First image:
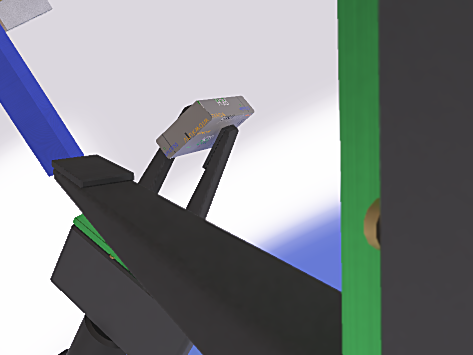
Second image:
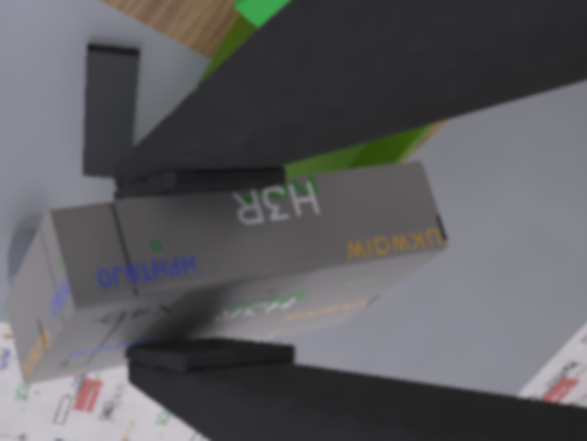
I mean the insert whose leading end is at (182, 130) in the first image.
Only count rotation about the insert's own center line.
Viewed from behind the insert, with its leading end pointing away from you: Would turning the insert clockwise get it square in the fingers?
yes
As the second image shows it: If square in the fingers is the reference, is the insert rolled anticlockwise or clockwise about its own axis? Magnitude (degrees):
19.3° anticlockwise
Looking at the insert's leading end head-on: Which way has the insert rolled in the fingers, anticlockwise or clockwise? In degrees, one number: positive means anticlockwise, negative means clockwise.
-19.3
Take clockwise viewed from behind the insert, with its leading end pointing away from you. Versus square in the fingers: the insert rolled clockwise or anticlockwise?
anticlockwise
